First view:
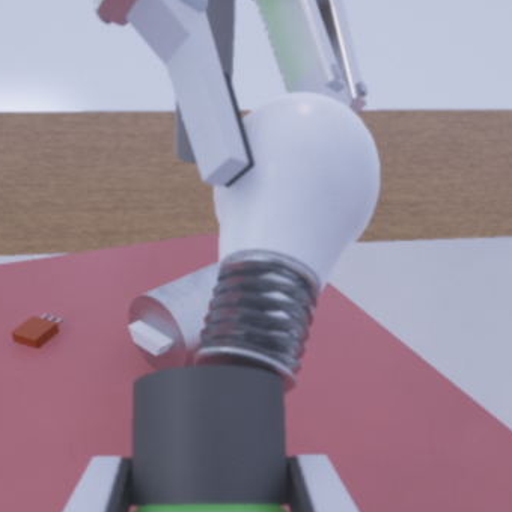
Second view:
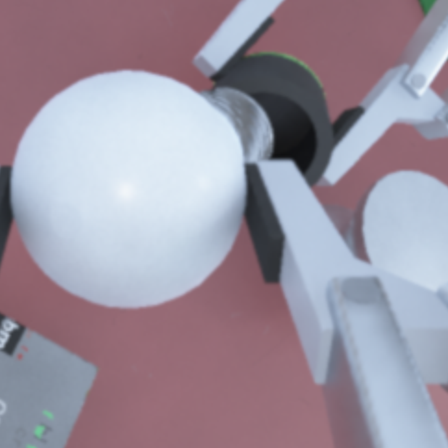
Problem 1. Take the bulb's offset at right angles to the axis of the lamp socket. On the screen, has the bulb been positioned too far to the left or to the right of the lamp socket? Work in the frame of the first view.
It has been positioned too far to the right.

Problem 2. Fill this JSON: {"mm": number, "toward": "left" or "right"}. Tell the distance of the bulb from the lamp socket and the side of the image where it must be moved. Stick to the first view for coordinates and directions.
{"mm": 8.1, "toward": "left"}

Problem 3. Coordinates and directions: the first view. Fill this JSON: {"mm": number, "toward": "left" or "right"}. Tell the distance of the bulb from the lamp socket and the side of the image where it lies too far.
{"mm": 8.1, "toward": "right"}

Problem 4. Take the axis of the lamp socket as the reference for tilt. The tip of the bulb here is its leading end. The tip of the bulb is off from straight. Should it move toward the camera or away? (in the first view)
away

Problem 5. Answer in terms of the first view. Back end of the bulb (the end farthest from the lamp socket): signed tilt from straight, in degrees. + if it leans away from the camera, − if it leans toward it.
5°

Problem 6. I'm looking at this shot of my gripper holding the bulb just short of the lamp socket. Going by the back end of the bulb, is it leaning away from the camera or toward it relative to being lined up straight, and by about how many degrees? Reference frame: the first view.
Away from the camera, 5°

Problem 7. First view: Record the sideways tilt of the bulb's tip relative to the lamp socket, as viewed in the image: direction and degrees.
Left, 16°

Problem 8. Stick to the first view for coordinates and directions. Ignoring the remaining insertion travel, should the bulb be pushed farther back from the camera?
No.

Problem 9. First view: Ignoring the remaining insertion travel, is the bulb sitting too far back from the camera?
Yes.

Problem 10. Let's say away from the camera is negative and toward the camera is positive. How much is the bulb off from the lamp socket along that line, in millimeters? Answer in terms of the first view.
-5.3 mm
